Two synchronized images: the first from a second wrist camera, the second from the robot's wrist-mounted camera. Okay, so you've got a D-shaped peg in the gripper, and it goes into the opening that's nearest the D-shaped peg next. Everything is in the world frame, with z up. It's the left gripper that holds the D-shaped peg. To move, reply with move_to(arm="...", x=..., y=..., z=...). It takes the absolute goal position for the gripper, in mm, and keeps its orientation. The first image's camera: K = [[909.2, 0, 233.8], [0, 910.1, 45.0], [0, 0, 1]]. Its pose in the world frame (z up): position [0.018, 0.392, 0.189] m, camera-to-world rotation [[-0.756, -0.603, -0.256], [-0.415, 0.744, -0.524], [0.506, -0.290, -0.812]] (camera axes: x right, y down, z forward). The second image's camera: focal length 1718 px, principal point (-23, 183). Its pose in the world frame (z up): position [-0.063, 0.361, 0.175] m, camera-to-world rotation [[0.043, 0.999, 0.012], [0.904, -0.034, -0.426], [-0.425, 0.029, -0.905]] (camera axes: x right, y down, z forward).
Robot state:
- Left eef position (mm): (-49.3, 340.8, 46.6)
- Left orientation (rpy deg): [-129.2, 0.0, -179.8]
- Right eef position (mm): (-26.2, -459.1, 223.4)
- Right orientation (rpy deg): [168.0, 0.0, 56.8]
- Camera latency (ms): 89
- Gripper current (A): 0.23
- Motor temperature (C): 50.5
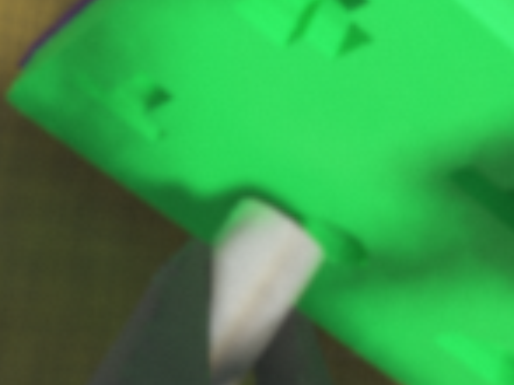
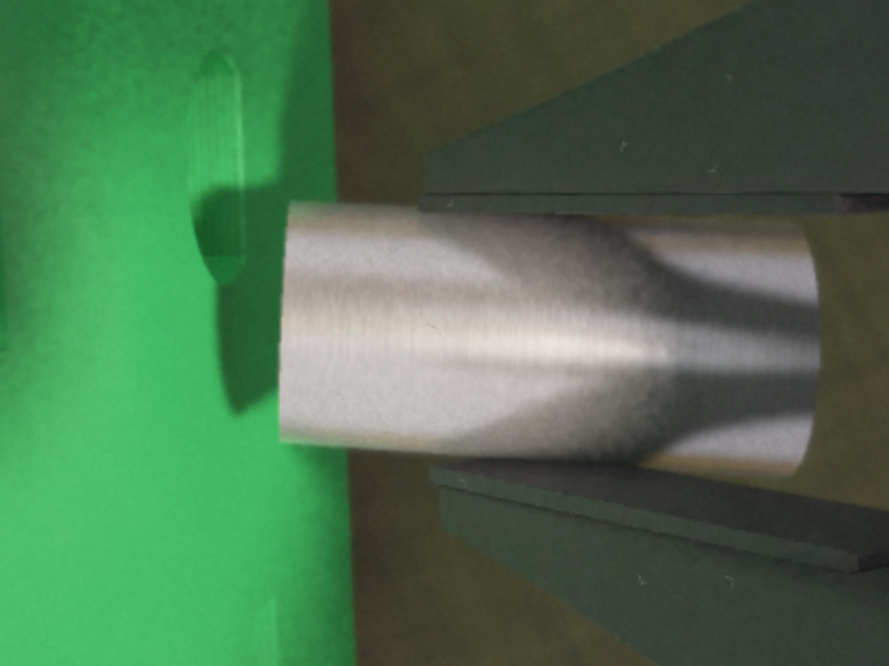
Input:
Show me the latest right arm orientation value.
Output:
[168.0, 0.0, 56.8]

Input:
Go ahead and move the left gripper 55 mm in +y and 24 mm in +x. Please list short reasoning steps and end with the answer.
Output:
Now at (-49.3, 340.8, 46.6)
Move by (24.0, 55.0, 0.0)
x: -49.3 + 24.0 = -25.3
y: 340.8 + 55.0 = 395.8
z: 46.6 + 0.0 = 46.6
So: move_to(arm="left", x=-25.3, y=395.8, z=46.6)
